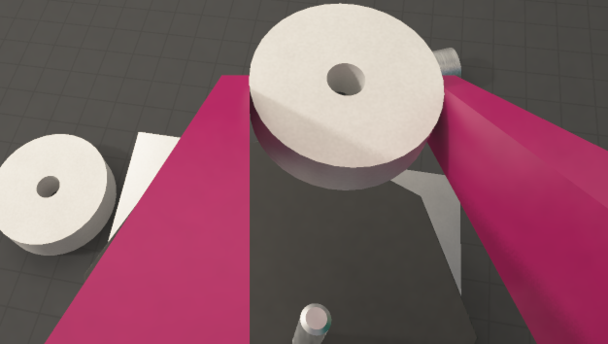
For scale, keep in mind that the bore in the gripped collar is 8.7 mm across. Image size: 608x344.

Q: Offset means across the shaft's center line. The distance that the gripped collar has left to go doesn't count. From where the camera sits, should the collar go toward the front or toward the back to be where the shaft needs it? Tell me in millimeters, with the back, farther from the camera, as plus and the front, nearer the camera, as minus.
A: -44 mm
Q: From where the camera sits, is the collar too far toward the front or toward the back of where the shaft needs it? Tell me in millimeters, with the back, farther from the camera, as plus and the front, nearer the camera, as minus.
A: +44 mm
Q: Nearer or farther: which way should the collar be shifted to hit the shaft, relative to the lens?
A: Nearer
